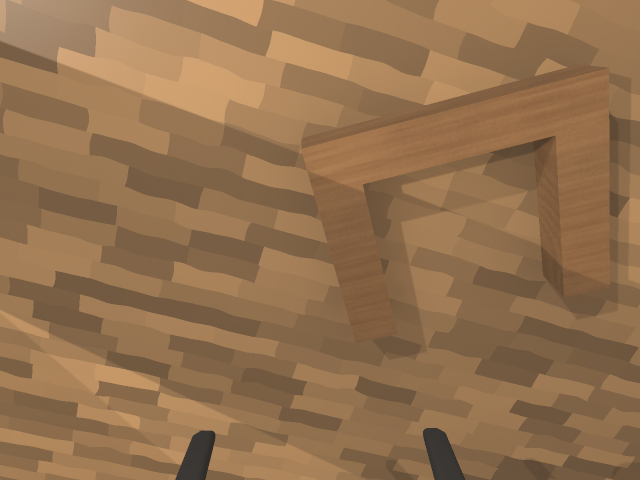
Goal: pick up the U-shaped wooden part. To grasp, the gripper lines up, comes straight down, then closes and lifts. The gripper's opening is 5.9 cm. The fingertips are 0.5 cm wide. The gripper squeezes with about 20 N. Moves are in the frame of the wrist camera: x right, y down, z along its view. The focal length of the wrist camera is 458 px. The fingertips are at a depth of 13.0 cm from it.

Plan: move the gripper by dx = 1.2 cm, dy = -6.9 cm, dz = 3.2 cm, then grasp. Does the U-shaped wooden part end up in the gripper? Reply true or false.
true
